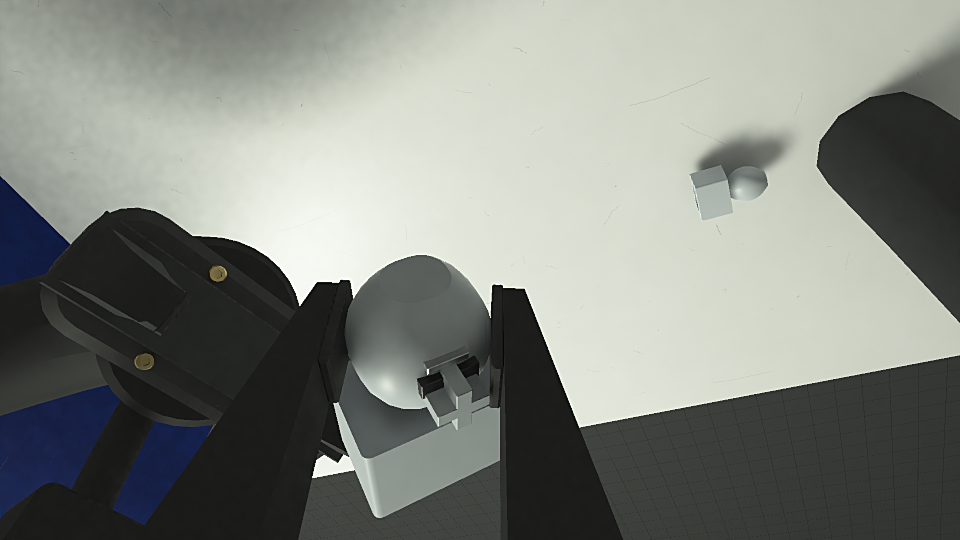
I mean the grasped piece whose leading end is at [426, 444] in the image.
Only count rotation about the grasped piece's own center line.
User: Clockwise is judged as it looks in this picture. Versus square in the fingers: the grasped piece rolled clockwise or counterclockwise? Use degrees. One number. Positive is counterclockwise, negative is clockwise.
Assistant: +29.6
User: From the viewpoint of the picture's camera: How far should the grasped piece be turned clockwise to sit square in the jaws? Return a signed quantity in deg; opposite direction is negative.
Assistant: +29.6
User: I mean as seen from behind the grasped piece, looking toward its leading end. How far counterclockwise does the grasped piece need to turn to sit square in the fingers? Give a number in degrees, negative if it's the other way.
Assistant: -29.6
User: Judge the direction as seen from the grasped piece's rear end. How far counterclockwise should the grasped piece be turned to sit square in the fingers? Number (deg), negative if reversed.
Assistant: -29.6
